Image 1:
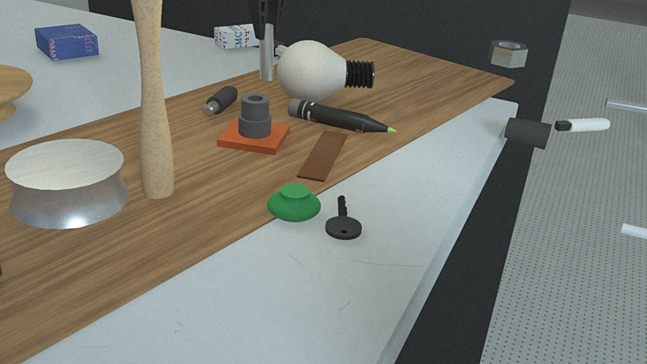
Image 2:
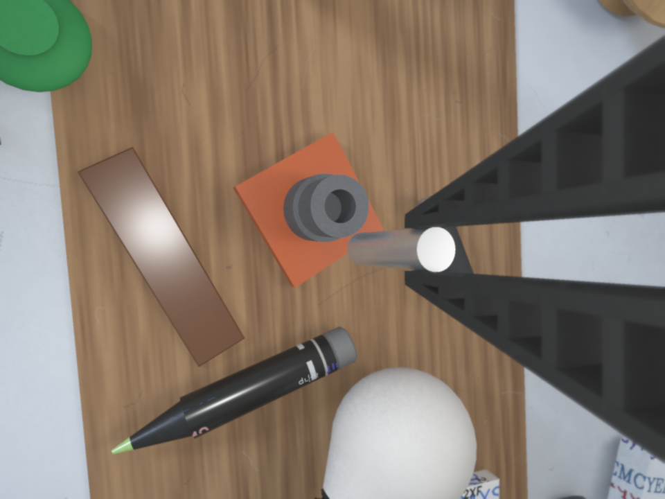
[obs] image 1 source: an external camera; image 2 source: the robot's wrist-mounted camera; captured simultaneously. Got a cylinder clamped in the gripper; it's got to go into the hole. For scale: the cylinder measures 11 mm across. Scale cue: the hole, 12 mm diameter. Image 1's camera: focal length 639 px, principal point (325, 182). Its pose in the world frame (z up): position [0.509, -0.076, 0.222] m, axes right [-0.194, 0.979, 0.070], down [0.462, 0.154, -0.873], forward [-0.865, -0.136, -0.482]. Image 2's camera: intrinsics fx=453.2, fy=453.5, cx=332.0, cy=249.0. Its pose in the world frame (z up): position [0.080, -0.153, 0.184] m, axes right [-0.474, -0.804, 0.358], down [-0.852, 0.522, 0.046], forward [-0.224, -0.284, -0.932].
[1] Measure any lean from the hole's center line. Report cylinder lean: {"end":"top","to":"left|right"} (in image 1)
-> {"end":"top","to":"left"}

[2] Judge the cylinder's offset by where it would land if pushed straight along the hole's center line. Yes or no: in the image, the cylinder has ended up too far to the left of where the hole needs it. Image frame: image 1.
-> No

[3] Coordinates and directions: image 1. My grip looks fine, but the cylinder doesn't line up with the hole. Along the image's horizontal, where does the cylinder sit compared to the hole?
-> To the right of it.

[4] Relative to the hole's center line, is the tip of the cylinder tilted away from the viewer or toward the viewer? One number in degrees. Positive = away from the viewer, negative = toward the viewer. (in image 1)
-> +1

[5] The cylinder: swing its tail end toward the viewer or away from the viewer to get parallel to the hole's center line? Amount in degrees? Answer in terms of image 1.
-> Away, 1°

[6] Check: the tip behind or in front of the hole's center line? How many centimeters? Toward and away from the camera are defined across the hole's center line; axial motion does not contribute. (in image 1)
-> Behind, 1.2 cm
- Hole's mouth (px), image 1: (255, 98)
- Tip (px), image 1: (266, 78)
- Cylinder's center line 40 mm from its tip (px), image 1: (266, 29)
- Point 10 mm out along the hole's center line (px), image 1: (255, 86)
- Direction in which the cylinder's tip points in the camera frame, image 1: [-0.04, 0.86, 0.51]
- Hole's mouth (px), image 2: (340, 206)
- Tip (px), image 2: (362, 249)
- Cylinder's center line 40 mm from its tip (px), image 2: (430, 249)
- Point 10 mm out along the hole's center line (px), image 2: (351, 205)
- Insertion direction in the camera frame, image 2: [-0.36, -0.05, 0.93]
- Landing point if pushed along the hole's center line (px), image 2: (348, 247)
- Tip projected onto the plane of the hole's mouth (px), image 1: (266, 93)
